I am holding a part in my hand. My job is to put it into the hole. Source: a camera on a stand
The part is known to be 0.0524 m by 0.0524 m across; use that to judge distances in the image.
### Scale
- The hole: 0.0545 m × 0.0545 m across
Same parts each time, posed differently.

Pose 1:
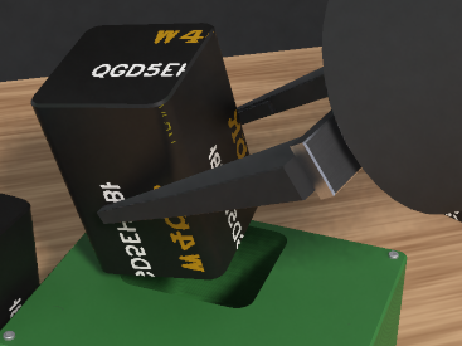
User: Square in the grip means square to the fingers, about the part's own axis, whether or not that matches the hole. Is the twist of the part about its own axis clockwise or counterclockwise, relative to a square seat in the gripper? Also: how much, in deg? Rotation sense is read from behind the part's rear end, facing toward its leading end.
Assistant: counterclockwise, 17°

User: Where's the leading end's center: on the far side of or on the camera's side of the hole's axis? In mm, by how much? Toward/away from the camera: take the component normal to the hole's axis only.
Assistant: camera's side, 1.5 mm

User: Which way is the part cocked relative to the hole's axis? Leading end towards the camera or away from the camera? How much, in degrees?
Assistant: away, 4°

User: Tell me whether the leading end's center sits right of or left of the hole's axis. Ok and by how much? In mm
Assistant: left, 8.9 mm

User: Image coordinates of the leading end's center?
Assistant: (183, 232)

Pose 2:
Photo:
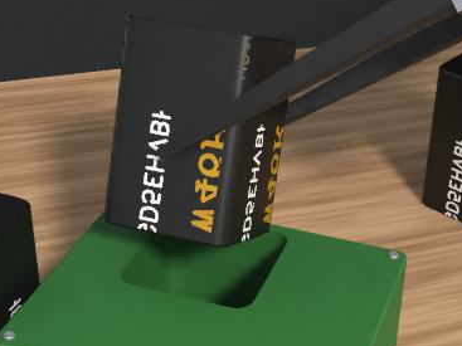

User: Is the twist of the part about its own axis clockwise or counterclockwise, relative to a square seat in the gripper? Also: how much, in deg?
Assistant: clockwise, 1°

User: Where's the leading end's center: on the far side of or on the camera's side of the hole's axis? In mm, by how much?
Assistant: far side, 2.8 mm

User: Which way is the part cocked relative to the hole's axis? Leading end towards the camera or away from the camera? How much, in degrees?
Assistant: towards, 24°

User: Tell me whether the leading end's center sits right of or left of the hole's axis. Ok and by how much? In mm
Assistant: left, 6.8 mm

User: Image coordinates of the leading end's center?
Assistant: (188, 227)

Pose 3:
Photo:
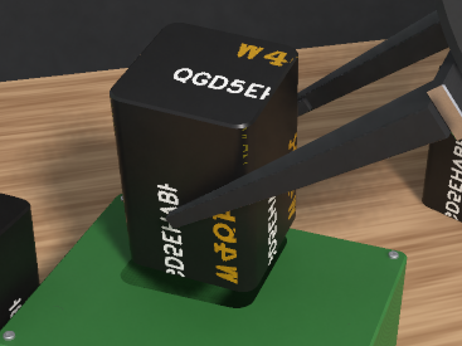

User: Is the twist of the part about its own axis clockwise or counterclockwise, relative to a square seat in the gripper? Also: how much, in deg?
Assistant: 0°

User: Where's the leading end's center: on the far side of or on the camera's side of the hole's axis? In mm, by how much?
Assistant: far side, 0.6 mm

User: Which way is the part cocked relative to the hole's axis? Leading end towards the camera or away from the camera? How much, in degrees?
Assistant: away, 8°

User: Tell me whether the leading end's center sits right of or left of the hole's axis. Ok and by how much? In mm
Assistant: right, 3.6 mm

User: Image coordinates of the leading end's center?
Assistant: (215, 235)
